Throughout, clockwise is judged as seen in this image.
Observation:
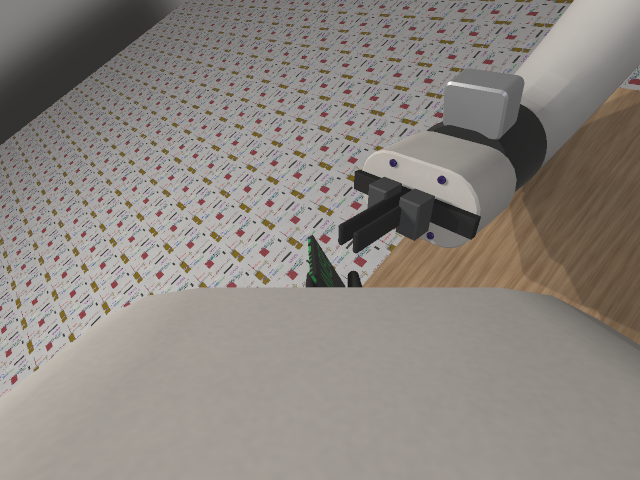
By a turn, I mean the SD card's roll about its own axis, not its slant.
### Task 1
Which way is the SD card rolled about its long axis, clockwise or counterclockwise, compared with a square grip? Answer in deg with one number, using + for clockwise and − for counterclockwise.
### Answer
-30
